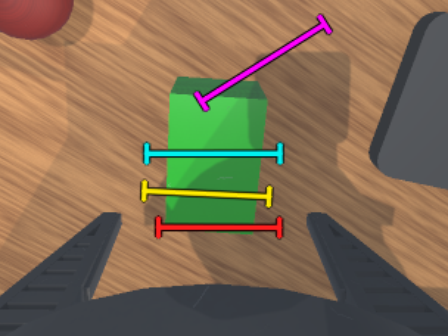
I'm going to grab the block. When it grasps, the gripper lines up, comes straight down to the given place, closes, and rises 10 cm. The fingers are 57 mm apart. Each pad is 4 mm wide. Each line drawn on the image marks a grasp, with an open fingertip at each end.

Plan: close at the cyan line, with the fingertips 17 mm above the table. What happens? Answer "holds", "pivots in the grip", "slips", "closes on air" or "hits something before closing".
holds
